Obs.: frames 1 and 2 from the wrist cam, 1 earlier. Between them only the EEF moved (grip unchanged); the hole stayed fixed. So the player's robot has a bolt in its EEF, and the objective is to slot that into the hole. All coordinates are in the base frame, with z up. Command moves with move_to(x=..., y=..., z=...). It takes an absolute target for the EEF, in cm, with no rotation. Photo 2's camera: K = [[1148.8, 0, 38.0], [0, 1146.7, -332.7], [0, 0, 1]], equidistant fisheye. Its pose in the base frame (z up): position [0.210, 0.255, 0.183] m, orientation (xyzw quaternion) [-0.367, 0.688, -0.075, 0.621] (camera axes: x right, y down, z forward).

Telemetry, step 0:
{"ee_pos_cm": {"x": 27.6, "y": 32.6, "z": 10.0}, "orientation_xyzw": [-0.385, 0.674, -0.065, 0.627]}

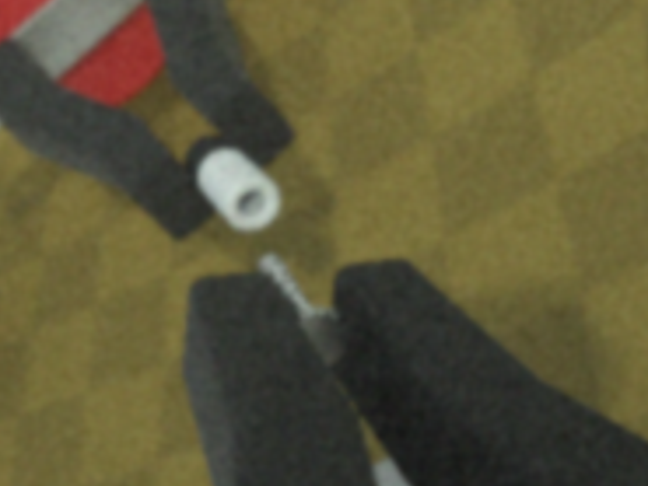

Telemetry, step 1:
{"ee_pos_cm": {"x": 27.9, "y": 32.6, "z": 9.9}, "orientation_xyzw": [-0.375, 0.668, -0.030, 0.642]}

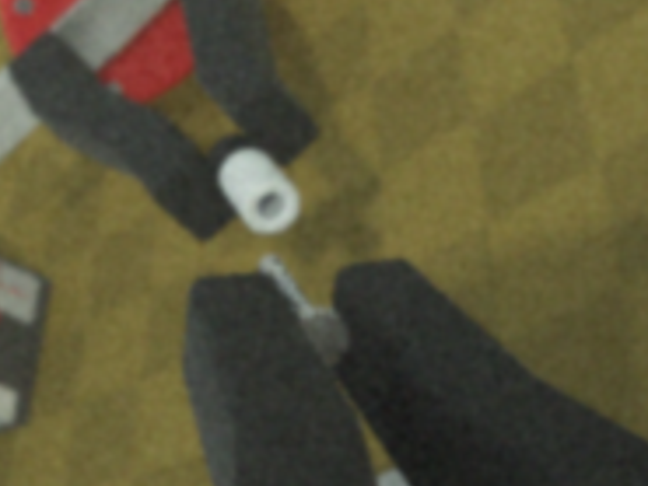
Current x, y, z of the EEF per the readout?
{"x": 27.9, "y": 32.6, "z": 9.9}
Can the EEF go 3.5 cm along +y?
move_to(x=27.9, y=36.1, z=9.9)
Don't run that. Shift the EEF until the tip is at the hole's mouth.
move_to(x=30.3, y=33.8, z=8.3)
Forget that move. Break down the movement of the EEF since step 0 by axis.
{"x": 0.3, "y": 0.0, "z": -0.1}
